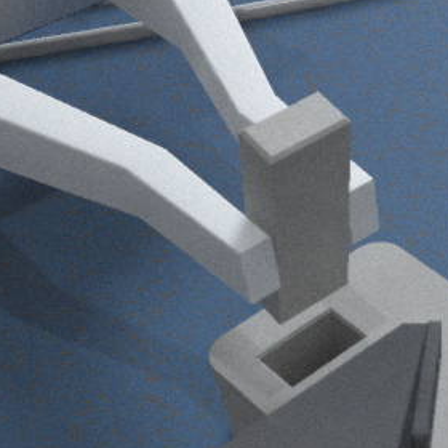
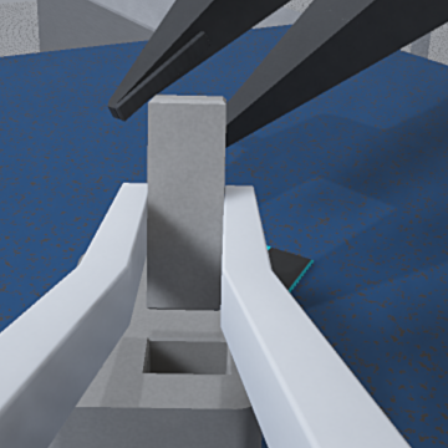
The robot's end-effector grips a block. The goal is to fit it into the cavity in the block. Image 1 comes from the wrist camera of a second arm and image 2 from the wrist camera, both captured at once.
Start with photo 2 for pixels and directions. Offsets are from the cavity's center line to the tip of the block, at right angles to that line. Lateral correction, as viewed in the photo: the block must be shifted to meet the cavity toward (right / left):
Right

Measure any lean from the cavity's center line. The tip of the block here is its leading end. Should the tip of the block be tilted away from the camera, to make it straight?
Yes

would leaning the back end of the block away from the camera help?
no
